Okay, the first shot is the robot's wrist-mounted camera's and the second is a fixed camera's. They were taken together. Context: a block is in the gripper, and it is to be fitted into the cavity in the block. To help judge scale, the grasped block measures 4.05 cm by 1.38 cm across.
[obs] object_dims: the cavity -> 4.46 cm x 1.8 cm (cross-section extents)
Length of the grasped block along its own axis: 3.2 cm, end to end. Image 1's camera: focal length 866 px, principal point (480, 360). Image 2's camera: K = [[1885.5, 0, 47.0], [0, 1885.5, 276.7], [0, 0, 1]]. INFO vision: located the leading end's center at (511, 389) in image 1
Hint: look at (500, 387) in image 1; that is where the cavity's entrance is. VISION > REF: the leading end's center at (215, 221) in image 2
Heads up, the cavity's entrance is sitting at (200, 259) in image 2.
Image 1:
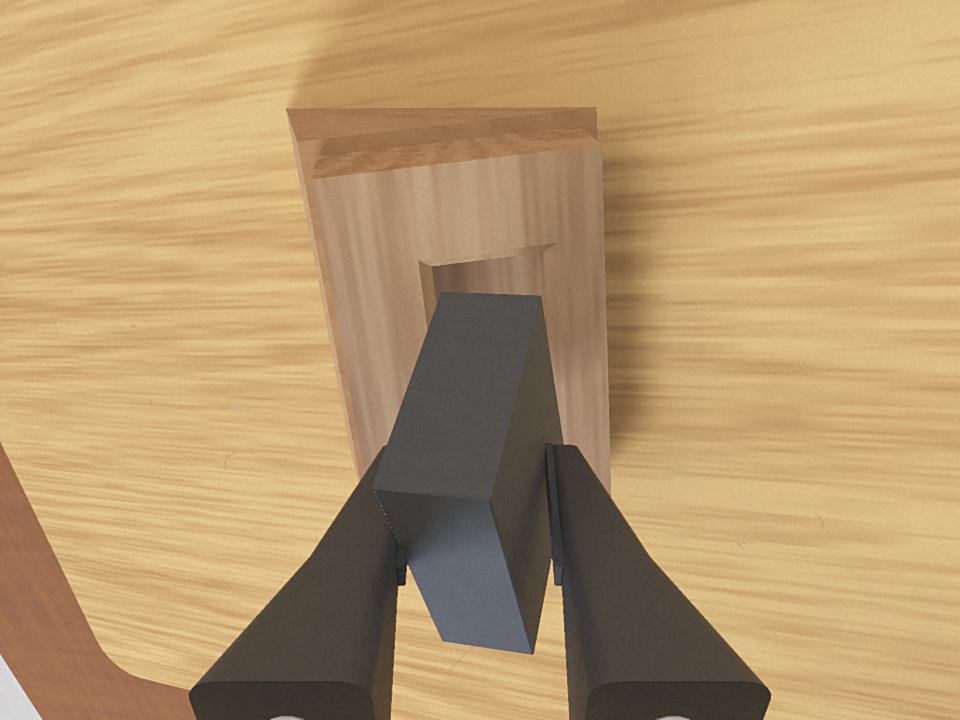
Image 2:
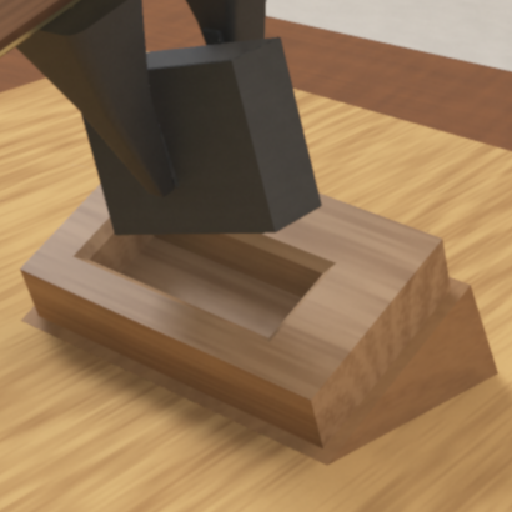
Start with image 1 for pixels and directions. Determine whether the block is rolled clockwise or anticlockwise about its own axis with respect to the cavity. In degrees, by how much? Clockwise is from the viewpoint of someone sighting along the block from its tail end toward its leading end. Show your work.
Across its leading end, its midline runs from (467, 386) to (556, 392)
Matched to the cavity, that would run from (466, 384) to (556, 393)
So it's rolled about 3° anticlockwise
Final answer: Anticlockwise, 3°

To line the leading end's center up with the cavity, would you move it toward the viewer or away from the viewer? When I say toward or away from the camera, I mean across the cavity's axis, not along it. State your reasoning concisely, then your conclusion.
Image 1: leading end at (511, 389), cavity at (500, 387)
Image 2: leading end at (215, 221), cavity at (200, 259)
Let g be the gap along the axis, d the offset away from image 1's camera, and s the offset to the right in image 1
s ≈ 1.6 mm
In image 1 it looks 0.7 mm out along the axis: 0.49 g + 0.87 d - 0.01 s = 0.7
In image 2 it looks 6.1 mm out along the axis: 0.7 g + 0.45 d - 0.55 s = 6.1
Solving: g = 14.8 mm, d = -7.5 mm
Final answer: Away

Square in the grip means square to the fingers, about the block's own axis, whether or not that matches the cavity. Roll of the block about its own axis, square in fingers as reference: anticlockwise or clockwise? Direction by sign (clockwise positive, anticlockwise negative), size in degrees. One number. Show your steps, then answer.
Across its leading end, its midline runs from (467, 386) to (556, 392)
Square in the fingers, that would run from (466, 381) to (556, 397)
So it's rolled about 10° anticlockwise
Final answer: -10

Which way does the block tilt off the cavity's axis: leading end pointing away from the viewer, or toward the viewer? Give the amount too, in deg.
Toward, 19°

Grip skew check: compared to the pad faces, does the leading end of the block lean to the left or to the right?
Right

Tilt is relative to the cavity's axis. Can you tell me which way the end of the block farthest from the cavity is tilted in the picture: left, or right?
Left

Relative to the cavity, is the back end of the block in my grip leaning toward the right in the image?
No
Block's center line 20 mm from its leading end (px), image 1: (482, 502)
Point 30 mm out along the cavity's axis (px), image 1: (528, 489)
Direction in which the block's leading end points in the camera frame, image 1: [0.22, -0.75, 0.63]
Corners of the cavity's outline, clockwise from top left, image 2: (140, 194), (321, 266), (267, 331), (86, 253)
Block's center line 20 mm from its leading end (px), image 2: (188, 119)
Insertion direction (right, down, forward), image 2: [0.26, 0.67, 0.70]
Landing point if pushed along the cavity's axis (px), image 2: (230, 273)
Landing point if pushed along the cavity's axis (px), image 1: (498, 348)
